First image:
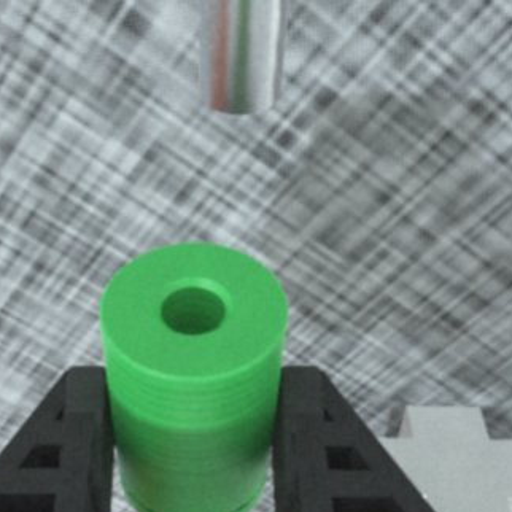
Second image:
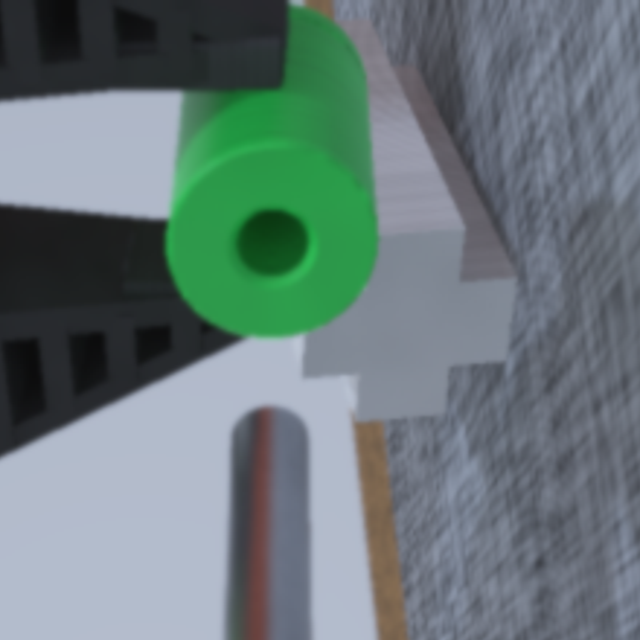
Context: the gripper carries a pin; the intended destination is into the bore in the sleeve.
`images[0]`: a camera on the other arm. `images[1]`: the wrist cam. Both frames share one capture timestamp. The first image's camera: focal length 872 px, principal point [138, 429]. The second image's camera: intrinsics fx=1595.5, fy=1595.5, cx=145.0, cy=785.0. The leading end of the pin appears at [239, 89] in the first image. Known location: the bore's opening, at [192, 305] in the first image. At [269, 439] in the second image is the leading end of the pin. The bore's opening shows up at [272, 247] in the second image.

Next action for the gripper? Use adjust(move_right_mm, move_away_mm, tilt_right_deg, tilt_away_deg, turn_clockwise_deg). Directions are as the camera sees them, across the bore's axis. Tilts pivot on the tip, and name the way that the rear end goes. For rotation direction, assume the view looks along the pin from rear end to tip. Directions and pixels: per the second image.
adjust(0.0, -4.3, 0, 0, 0)
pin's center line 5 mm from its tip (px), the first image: [242, 38]
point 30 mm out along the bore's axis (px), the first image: [193, 76]
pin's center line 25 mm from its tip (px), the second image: [267, 610]
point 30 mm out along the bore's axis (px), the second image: [270, 409]
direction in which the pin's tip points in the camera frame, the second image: [0.06, -0.73, 0.68]
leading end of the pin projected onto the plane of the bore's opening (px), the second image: [272, 284]
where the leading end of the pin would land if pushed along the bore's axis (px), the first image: [229, 305]

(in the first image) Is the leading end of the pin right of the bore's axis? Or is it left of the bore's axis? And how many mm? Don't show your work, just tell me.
right, 4 mm

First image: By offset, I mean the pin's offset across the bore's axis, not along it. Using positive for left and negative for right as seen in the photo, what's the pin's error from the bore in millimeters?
-4 mm
